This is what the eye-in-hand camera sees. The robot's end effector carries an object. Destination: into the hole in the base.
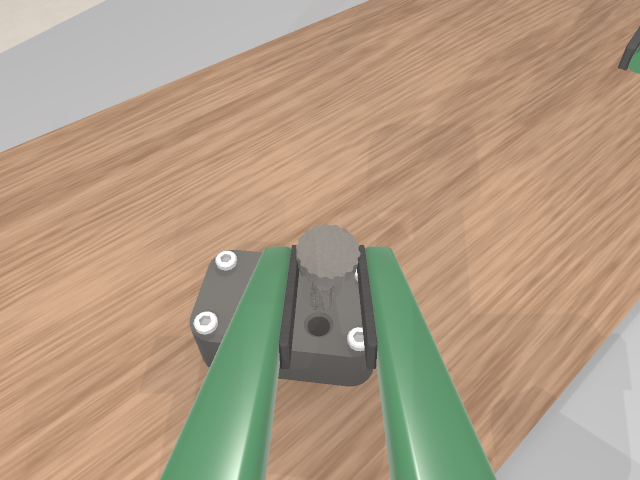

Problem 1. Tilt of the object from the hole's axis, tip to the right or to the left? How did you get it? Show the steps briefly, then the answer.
Tip at (320, 303)
20 mm back along its center line: (326, 266)
If it were straight, that would be at (319, 255)
The difference has a component of 6.0 px to the right
At about 4.23 px/mm, that's 6.0 / 4.23 = 1.4 mm
Its top leans asin(1.4 / 20) = 4° that way, so its tip points to the left
Answer: Left

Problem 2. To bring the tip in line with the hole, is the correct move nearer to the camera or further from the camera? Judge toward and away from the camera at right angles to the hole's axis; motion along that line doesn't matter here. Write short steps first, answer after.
Tip at (320, 303), hole at (318, 324)
Gap along the axis ≈ 14.3 mm
Pushed straight in, it lands at (321, 330)
Its miss has a component of 6.0 px nearer to the camera
Scale that way ≈ 2.97 px/mm
Offset = 6.0 / 2.97 = 2.0 mm
Answer: Further

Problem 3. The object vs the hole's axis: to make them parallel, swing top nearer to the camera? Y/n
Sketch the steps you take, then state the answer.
Tip at (320, 303)
20 mm back along its center line: (326, 266)
If it were straight, that would be at (319, 255)
The difference has a component of 9.8 px nearer to the camera
At about 3.3 px/mm, that's 9.8 / 3.3 = 3.0 mm
Its top leans asin(3.0 / 20) = 9° that way, so its tip points further from the camera
Answer: No

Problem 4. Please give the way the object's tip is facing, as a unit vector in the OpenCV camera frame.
[-0.08, 0.53, 0.84]

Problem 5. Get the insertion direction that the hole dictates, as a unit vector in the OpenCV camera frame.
[0.00, 0.65, 0.76]
